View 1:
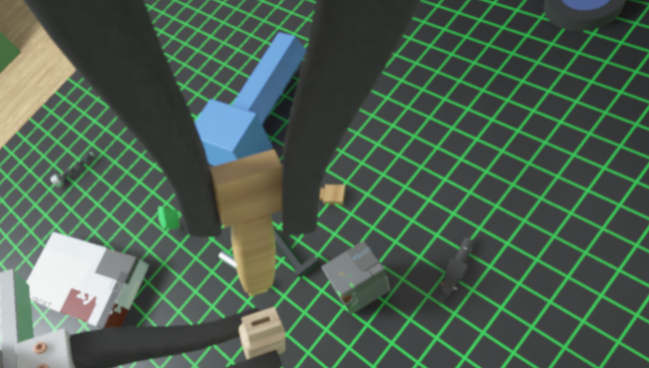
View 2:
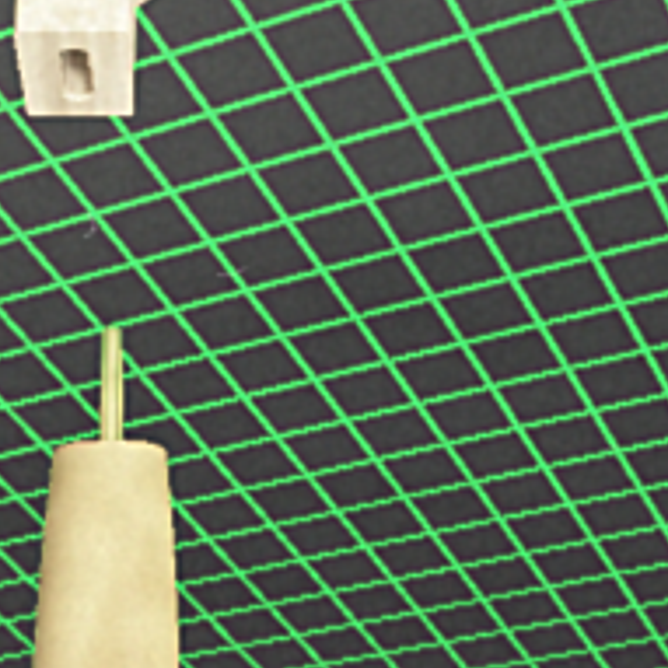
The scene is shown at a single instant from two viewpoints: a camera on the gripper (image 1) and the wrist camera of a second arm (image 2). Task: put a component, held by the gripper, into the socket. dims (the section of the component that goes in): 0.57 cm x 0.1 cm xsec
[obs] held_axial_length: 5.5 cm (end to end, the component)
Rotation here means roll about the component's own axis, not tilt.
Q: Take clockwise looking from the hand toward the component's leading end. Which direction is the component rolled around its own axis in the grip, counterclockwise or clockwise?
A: counterclockwise

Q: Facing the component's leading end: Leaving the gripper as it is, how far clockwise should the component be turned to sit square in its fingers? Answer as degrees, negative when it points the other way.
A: -19

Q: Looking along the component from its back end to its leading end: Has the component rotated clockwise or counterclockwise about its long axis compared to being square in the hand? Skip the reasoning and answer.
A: counterclockwise
